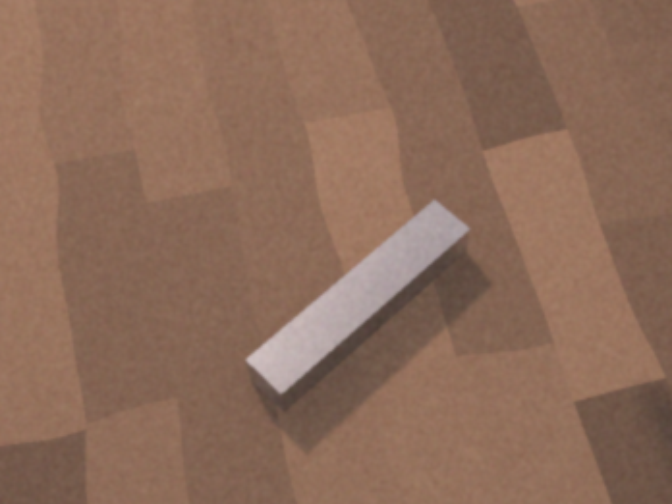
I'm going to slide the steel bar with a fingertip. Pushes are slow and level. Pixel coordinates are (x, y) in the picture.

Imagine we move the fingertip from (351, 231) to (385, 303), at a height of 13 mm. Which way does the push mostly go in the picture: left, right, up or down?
down

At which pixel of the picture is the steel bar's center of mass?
(361, 303)

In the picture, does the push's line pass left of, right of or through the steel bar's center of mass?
Right of it

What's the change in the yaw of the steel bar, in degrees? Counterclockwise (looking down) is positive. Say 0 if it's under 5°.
-23
